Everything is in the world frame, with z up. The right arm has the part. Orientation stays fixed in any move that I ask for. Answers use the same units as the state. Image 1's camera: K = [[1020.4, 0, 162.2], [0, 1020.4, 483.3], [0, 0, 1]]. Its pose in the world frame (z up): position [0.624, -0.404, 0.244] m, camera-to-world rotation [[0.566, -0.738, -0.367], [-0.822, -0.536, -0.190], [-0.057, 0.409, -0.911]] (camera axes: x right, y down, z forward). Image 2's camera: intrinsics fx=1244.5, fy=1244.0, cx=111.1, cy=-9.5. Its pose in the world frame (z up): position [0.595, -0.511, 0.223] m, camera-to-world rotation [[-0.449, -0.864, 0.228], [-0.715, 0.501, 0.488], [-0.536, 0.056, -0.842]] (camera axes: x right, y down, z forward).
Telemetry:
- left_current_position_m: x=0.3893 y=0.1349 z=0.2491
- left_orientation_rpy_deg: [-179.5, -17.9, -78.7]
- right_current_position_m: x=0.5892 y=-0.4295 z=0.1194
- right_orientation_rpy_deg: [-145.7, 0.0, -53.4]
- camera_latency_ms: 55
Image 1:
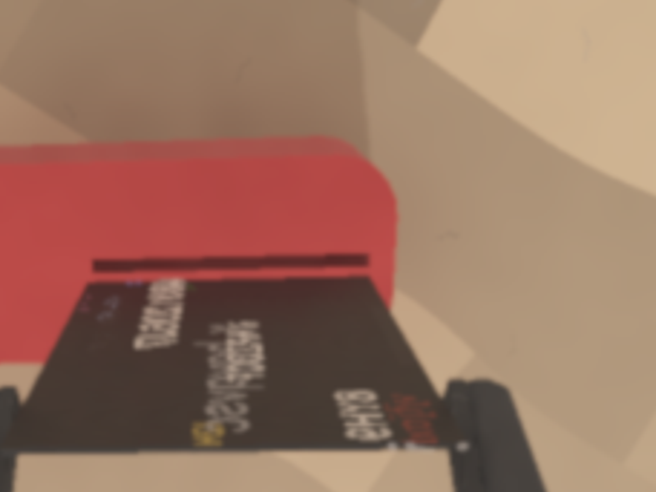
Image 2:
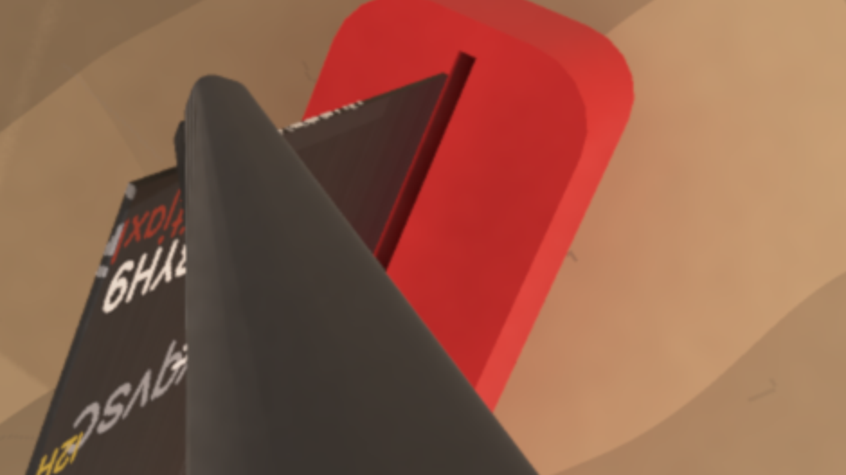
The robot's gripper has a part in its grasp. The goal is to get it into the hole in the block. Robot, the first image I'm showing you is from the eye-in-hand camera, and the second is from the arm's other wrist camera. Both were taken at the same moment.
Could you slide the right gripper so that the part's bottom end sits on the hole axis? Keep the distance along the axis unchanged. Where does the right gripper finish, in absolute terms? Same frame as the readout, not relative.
x=0.5901 y=-0.4293 z=0.1194
